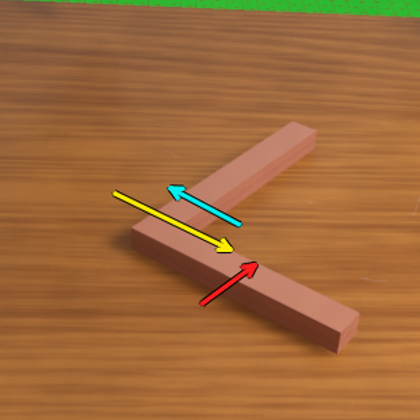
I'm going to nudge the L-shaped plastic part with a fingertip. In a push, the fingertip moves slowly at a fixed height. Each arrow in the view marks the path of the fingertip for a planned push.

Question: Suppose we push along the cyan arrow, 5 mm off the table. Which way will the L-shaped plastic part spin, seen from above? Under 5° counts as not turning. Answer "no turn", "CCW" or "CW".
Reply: no turn

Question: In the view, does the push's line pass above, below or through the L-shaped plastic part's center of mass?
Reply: Through it

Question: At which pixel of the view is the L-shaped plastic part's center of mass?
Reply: (240, 222)
